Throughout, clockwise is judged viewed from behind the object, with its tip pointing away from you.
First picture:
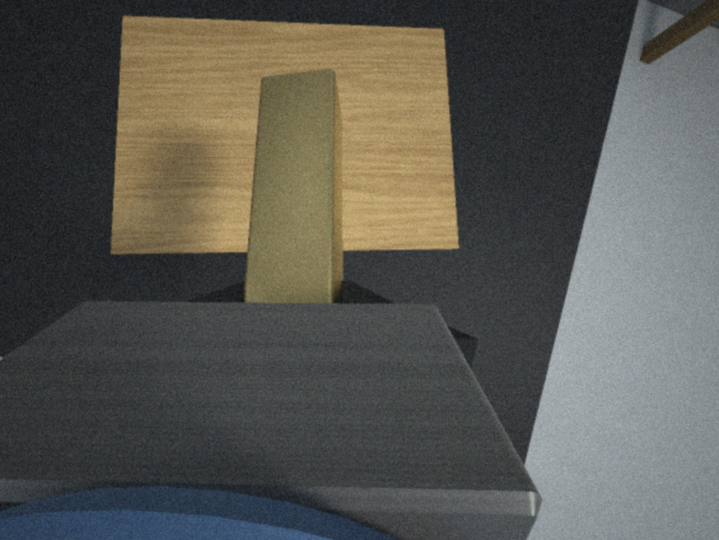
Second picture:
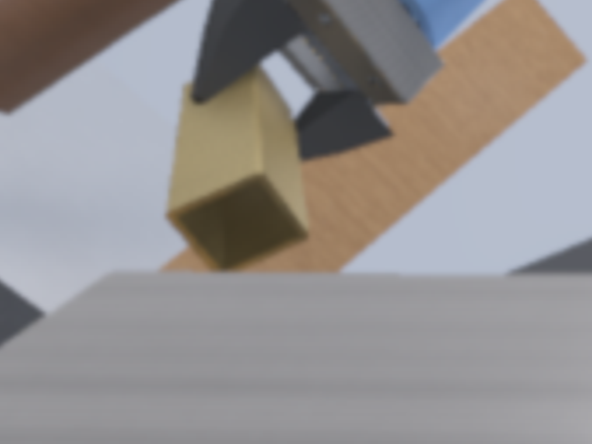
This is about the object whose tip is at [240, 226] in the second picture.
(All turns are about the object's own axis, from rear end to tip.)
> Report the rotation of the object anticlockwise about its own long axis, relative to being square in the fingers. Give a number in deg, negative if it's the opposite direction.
8

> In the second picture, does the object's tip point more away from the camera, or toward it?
toward

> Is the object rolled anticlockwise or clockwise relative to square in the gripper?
anticlockwise
